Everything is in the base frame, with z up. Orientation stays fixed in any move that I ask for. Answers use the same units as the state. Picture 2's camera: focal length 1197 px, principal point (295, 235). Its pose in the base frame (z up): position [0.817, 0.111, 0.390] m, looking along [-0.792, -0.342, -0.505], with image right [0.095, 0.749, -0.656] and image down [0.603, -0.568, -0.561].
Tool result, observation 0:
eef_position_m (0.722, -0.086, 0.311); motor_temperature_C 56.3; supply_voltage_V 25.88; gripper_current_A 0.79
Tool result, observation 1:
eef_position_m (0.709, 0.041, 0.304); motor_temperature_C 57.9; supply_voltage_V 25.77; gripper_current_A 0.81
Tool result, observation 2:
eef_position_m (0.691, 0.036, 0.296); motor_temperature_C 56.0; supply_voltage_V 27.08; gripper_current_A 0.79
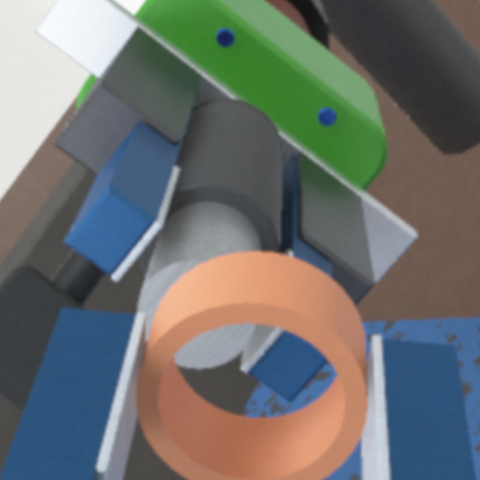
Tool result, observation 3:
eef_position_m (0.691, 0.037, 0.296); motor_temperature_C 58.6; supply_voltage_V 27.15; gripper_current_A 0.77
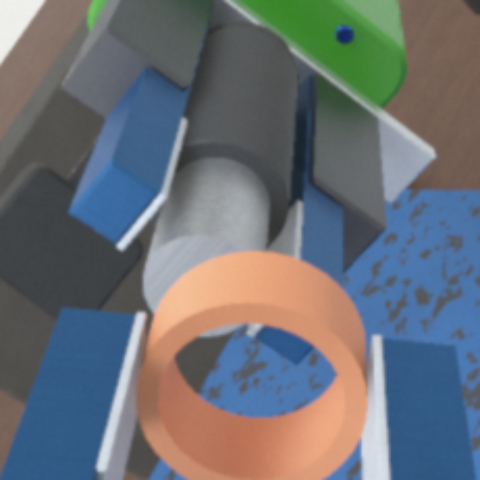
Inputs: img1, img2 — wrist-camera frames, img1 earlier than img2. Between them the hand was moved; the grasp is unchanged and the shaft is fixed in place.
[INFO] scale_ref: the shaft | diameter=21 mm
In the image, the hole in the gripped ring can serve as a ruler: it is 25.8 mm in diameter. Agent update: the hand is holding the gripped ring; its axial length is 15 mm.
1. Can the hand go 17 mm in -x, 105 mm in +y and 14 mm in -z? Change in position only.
(-0.017, 0.105, -0.014)
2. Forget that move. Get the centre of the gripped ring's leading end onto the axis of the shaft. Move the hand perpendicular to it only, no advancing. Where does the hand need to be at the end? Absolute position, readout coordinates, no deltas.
(0.691, 0.022, 0.297)
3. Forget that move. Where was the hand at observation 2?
(0.691, 0.036, 0.296)
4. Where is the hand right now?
(0.691, 0.037, 0.296)
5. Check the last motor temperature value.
58.6 C
